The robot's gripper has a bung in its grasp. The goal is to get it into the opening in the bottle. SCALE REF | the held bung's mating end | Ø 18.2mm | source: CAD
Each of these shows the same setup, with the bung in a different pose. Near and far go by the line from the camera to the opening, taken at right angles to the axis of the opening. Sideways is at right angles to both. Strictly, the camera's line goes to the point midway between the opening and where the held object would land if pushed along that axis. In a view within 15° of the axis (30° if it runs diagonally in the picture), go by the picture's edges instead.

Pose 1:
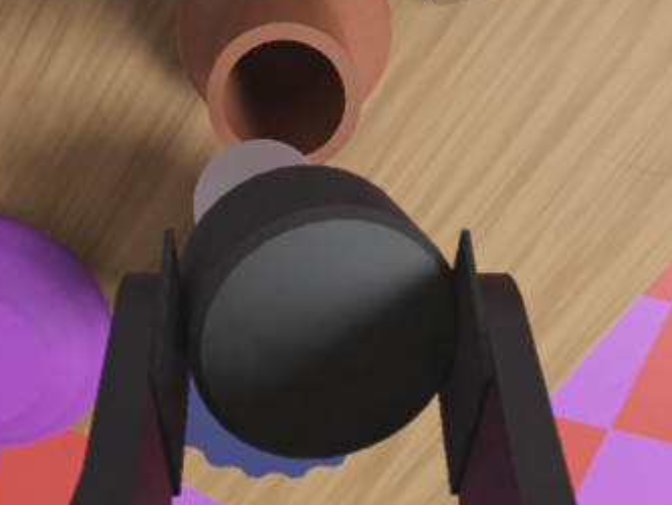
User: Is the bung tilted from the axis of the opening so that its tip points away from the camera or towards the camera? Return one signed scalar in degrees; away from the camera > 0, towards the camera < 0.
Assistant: 3
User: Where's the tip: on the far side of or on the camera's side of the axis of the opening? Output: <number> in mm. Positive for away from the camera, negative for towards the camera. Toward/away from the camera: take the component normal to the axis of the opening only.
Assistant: 6.7

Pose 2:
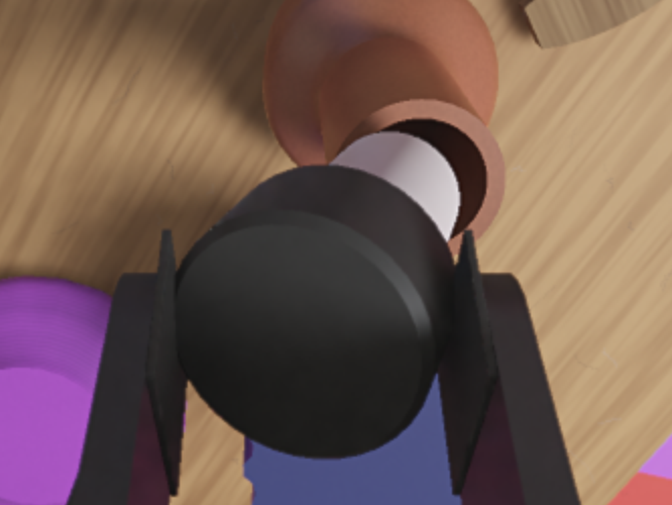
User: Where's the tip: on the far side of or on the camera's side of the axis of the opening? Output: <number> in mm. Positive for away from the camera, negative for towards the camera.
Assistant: -2.1

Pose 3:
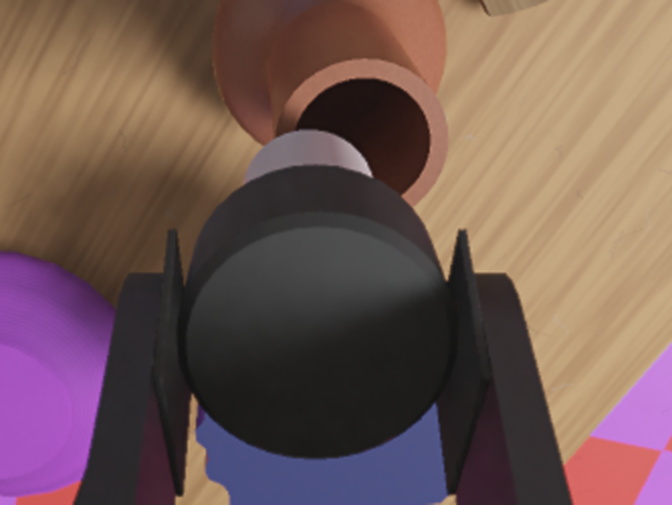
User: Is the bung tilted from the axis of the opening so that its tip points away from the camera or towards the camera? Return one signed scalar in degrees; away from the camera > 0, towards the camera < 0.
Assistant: 2
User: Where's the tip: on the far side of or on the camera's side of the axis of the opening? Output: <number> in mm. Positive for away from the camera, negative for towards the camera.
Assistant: 1.9

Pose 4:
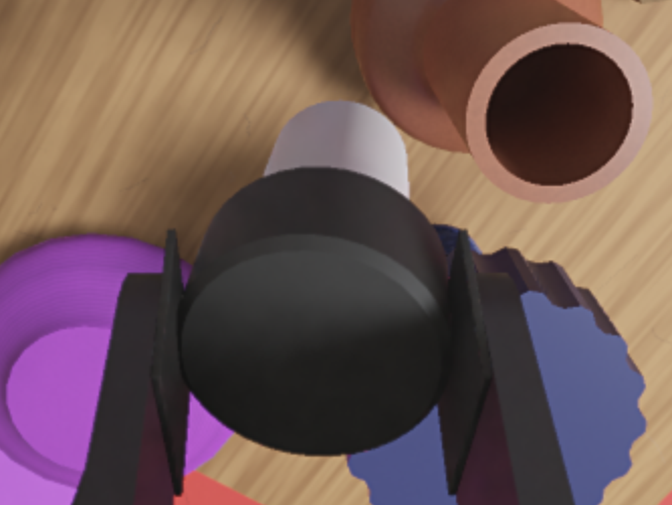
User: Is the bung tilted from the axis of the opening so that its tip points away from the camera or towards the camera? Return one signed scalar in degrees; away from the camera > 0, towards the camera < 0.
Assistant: -4

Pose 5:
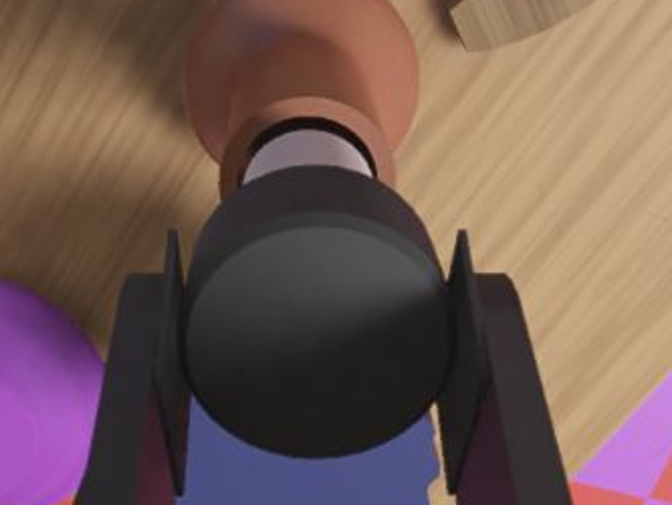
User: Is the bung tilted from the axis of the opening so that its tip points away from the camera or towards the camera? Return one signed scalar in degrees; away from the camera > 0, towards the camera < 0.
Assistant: 0
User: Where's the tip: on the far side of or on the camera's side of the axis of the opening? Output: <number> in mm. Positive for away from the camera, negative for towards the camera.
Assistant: 0.0

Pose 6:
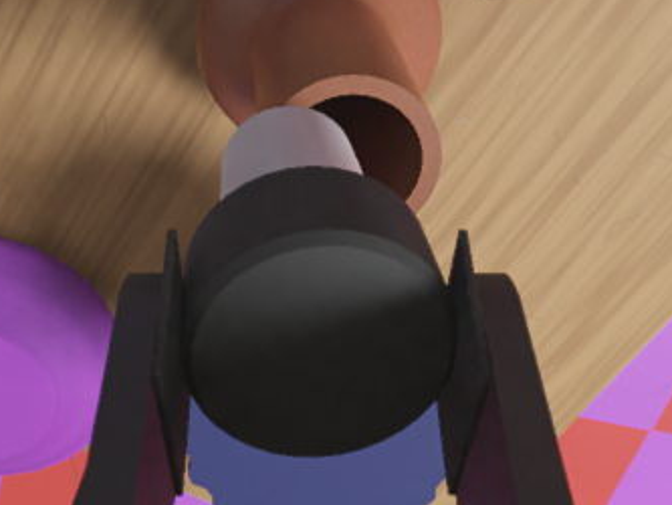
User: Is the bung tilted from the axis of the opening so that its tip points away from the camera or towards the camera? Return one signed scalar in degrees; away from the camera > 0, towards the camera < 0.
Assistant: -1

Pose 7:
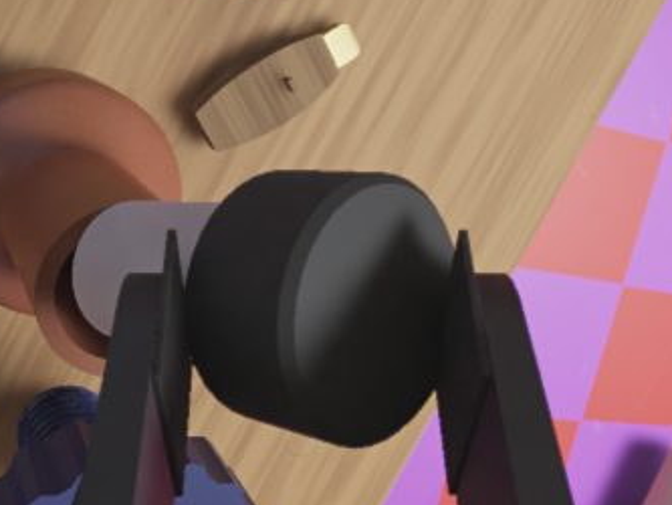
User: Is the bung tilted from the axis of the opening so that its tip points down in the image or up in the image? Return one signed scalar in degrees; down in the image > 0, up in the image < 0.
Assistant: 7
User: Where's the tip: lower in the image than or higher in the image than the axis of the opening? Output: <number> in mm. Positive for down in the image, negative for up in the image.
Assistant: -4.7
